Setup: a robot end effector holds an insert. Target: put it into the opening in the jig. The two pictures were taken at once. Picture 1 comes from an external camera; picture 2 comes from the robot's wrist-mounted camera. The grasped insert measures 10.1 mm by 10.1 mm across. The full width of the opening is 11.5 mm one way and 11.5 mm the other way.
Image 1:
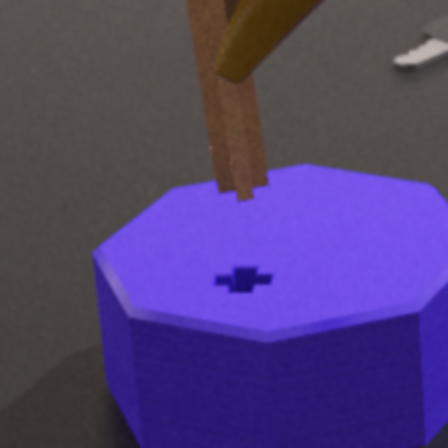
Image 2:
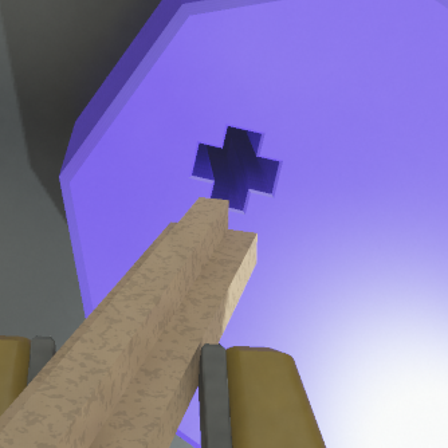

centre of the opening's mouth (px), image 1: (242, 279)
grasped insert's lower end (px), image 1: (243, 186)
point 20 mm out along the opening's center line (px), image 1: (234, 189)
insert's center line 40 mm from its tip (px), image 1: (217, 25)
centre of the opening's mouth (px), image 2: (235, 169)
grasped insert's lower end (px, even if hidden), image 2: (213, 240)
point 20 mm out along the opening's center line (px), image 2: (252, 221)
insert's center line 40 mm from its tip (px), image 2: (108, 400)
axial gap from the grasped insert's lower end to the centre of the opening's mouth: 2.27 cm
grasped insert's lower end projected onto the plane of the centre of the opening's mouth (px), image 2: (201, 177)
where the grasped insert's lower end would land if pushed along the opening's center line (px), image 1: (251, 288)

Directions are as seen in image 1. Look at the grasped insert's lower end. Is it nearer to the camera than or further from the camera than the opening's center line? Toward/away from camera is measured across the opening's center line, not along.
nearer

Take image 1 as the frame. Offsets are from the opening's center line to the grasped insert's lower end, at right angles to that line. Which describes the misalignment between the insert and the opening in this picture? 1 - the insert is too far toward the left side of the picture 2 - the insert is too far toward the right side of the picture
2

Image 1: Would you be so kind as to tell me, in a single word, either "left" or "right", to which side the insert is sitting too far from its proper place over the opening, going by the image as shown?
right

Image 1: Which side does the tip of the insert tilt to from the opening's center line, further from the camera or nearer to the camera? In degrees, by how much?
further, 16°

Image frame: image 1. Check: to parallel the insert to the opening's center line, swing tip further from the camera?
no

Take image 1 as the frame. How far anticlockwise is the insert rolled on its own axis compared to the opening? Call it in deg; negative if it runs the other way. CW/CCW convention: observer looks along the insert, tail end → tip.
12

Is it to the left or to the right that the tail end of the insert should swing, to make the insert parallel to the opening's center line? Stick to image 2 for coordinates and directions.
right

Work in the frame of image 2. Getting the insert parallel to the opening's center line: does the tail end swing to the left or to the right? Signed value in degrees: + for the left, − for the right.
-14
